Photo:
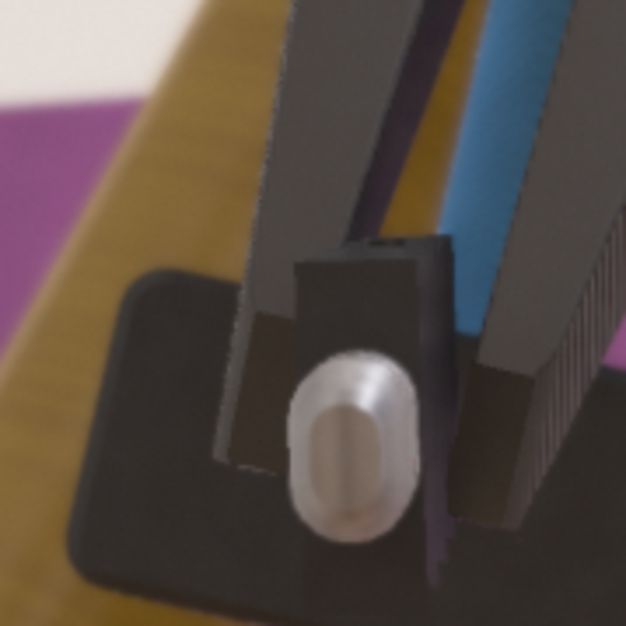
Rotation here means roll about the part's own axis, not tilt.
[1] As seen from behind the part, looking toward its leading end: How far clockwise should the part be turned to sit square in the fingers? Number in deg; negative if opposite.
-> -15
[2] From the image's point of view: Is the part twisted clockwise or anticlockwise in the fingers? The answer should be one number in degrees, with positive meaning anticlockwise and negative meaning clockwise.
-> 15
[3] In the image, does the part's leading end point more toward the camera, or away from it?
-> Toward
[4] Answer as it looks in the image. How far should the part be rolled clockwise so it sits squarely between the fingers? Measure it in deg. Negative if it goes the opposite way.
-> 15
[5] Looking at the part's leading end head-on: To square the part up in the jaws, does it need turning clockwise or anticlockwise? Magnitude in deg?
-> Clockwise, 15 degrees
